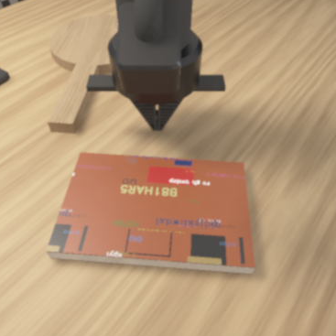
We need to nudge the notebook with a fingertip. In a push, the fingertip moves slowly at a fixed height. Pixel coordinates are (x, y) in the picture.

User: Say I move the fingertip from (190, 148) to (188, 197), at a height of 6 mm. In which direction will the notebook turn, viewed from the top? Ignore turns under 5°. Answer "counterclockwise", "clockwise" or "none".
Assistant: clockwise
